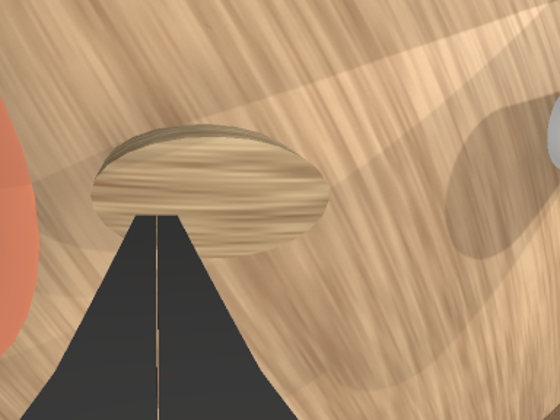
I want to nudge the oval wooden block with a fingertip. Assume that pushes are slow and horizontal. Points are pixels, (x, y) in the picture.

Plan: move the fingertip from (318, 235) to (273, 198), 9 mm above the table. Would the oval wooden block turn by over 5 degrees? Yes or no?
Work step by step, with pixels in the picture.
In the picture, it goes mostly left.
The center of mass is at (209, 188). Projected to the push's height, it's at (207, 183).
The push's line passes above the center of mass.
Pushing left, above the center of mass, turns it counterclockwise.
Answer: Yes
